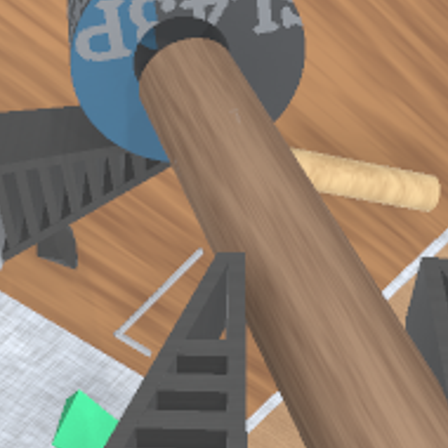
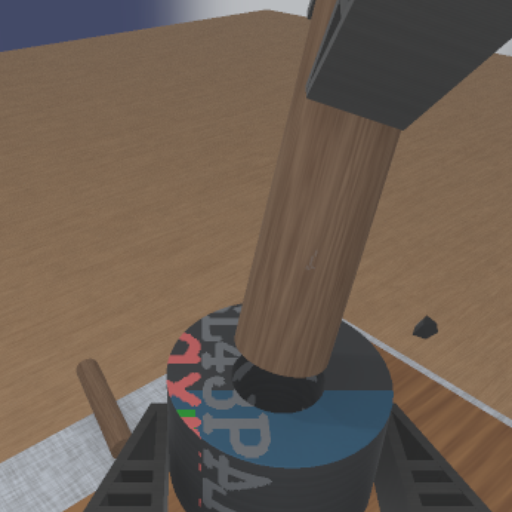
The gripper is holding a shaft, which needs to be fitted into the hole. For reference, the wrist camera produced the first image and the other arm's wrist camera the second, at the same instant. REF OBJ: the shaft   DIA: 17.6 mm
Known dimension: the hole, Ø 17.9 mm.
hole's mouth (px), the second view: [277, 376]
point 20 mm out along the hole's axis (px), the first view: [197, 114]
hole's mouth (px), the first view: [182, 61]
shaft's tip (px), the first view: [187, 80]
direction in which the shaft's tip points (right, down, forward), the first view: [-0.34, -0.52, 0.79]
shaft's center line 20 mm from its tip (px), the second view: [308, 250]
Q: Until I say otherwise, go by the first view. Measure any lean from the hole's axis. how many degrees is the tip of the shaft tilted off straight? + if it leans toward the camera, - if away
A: +12°
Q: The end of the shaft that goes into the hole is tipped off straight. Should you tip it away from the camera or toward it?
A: away
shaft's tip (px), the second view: [281, 347]
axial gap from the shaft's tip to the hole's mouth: 7.5 mm
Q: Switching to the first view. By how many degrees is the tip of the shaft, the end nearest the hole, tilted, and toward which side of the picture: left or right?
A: 9° to the left
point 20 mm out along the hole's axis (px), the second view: [286, 294]
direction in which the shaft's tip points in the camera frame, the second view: [-0.18, 0.91, 0.38]
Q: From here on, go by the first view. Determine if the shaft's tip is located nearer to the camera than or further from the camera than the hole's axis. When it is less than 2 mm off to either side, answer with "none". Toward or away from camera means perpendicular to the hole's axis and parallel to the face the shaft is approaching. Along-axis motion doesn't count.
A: none
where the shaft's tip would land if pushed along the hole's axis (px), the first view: [181, 61]
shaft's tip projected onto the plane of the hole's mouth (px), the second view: [278, 377]
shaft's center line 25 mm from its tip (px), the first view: [237, 172]
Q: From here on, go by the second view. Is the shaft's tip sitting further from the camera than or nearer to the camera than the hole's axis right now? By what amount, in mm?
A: nearer, 0.1 mm
